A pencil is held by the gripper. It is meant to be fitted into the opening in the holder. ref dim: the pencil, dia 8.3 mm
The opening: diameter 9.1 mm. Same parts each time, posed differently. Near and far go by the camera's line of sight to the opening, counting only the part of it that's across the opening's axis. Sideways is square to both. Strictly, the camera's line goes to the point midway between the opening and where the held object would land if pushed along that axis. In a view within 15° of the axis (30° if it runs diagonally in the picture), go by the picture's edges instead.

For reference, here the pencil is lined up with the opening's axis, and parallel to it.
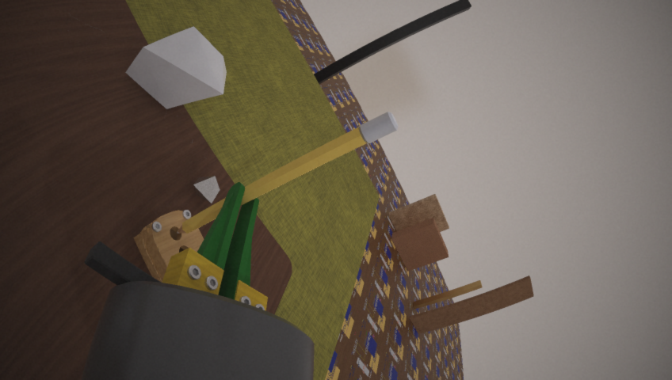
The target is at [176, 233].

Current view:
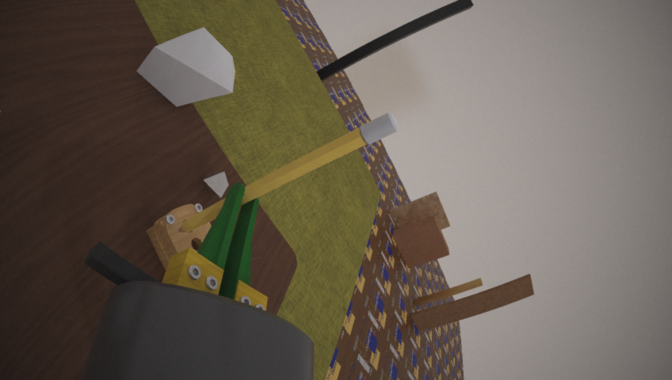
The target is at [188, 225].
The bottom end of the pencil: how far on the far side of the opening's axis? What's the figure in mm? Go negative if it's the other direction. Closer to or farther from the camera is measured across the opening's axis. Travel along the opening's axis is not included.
-11.5
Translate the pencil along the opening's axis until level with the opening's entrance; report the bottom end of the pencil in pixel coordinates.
[176, 232]

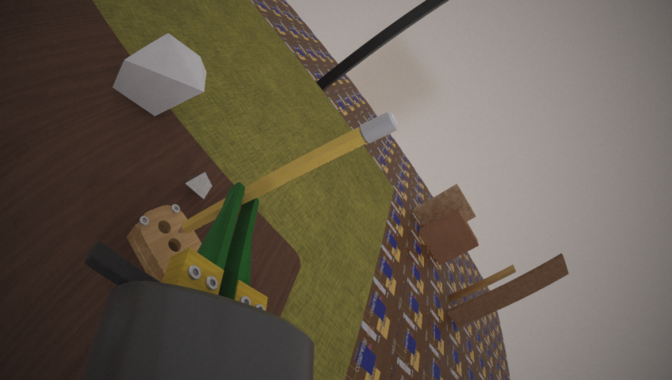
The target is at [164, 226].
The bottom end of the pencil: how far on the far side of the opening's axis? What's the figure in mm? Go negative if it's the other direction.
0.5
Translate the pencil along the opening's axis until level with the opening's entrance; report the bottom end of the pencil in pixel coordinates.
[174, 235]

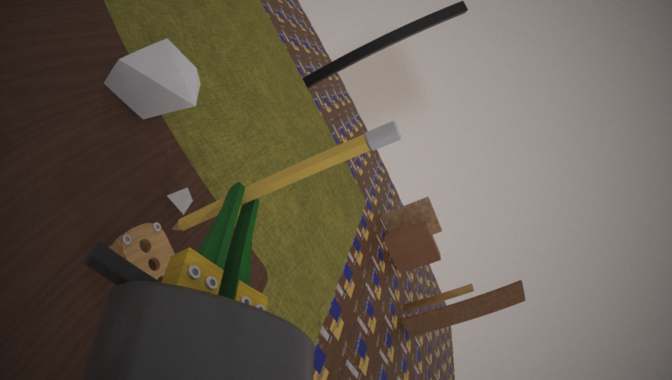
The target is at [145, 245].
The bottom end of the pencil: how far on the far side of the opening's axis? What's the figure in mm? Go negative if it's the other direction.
9.7
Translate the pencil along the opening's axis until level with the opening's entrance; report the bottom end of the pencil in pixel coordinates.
[155, 238]

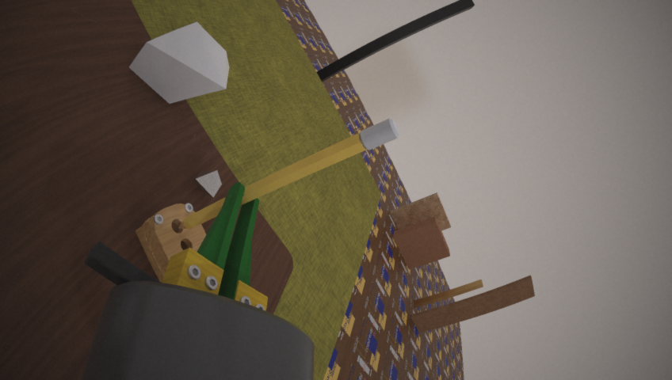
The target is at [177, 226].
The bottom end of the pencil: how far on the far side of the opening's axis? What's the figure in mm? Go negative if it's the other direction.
0.3
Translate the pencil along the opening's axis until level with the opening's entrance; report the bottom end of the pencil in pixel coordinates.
[179, 227]

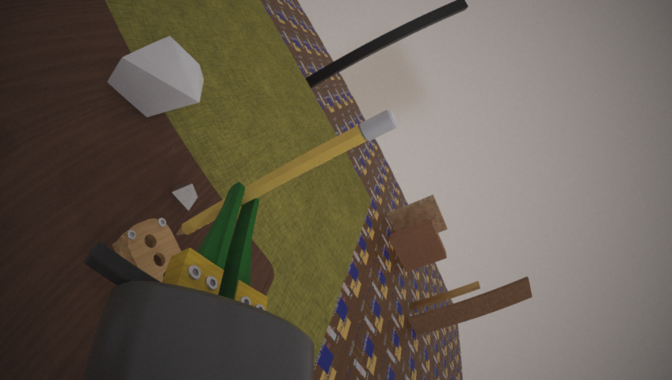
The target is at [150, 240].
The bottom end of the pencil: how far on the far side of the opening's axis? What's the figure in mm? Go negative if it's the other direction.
8.1
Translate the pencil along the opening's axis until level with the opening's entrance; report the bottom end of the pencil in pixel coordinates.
[162, 242]

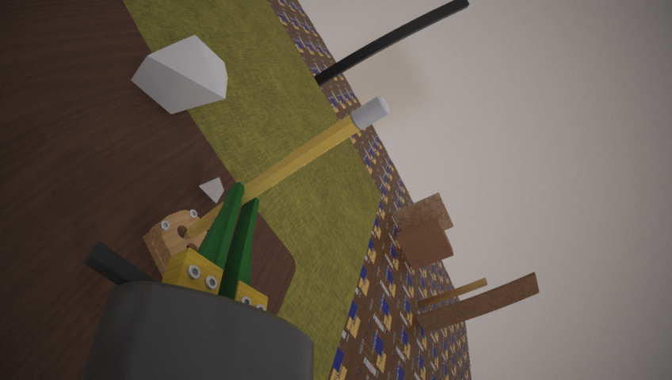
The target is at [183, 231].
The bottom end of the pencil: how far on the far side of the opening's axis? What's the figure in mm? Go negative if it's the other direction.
-8.3
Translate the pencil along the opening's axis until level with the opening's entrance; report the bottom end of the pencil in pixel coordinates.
[178, 242]

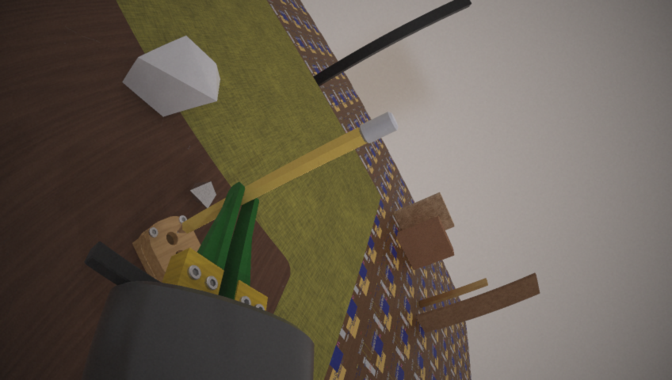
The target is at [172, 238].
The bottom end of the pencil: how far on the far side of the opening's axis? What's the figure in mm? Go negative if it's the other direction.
-1.3
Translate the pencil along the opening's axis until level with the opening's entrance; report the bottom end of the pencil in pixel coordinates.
[169, 237]
